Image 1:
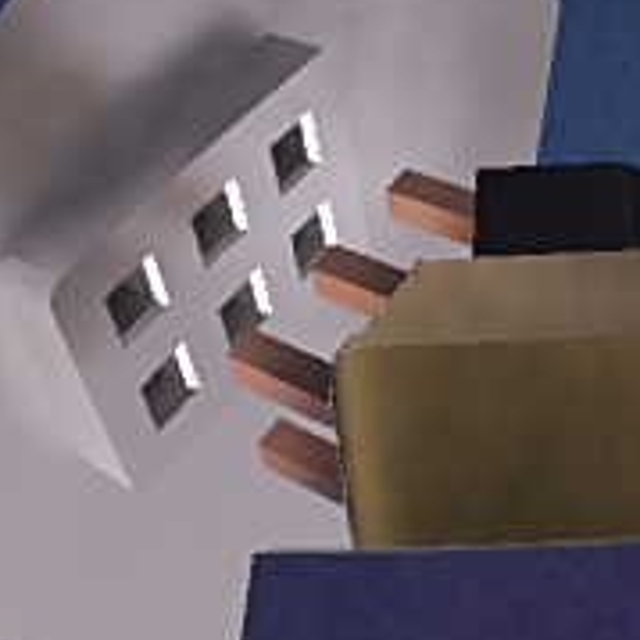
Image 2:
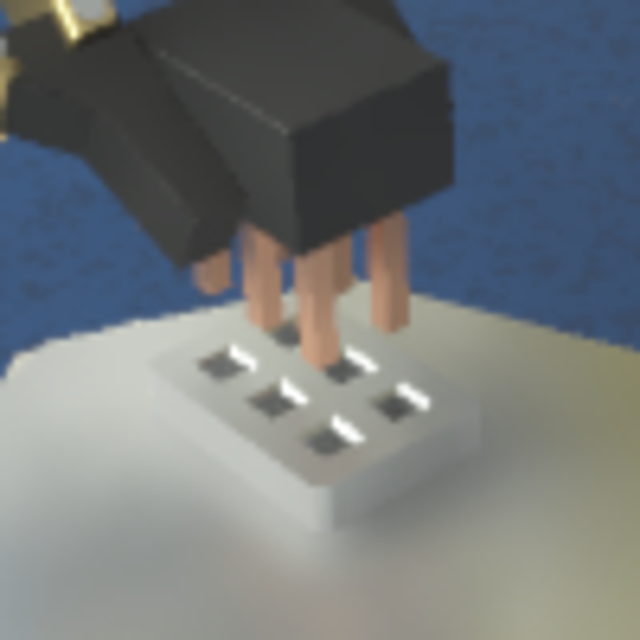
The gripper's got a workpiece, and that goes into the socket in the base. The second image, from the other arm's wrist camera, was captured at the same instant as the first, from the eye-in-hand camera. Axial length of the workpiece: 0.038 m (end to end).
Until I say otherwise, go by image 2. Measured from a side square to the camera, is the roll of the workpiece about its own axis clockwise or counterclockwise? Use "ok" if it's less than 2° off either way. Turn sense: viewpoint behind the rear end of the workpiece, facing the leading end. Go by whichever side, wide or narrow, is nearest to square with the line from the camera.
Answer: counterclockwise
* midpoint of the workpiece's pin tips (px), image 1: (335, 315)
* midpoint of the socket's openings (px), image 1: (232, 269)
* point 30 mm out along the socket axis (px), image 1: (487, 378)
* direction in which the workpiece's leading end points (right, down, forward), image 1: [-0.87, -0.29, 0.41]
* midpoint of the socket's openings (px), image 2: (310, 382)
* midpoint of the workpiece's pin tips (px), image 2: (301, 304)
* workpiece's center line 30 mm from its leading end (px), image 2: (284, 102)
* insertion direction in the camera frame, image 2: [0.04, 0.71, 0.71]
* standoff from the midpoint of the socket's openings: 13 mm
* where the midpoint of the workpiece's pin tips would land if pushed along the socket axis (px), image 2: (309, 384)
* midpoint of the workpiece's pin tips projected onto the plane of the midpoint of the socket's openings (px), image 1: (234, 271)
